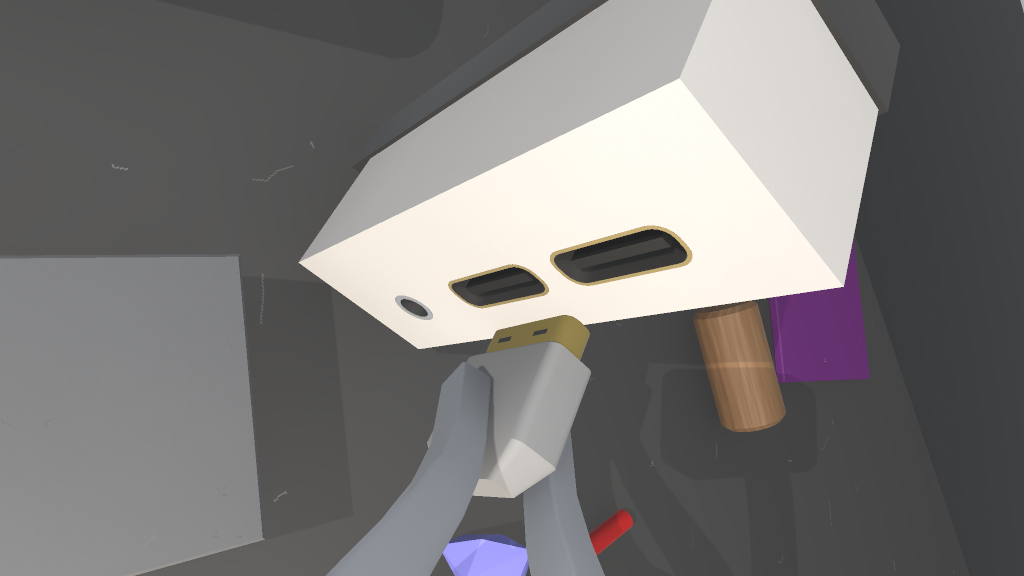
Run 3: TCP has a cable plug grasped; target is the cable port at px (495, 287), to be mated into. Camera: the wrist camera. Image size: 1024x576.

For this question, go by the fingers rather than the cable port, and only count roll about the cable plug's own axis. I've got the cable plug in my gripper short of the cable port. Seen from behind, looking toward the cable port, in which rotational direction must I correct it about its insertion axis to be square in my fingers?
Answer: Counter-clockwise
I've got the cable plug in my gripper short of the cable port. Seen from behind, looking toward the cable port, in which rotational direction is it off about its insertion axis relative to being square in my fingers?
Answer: Clockwise
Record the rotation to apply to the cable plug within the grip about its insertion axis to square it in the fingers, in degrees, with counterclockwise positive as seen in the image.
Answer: +11.0°
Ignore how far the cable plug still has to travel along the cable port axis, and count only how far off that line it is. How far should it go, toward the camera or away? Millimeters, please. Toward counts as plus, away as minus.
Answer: +7.5 mm
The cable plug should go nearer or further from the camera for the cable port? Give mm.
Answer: Nearer, 7.5 mm.
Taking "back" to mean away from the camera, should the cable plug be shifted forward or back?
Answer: forward
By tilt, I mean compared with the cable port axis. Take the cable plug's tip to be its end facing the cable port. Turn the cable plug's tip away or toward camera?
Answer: toward
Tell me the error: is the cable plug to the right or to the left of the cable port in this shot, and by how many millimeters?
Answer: To the right, 11.4 millimeters
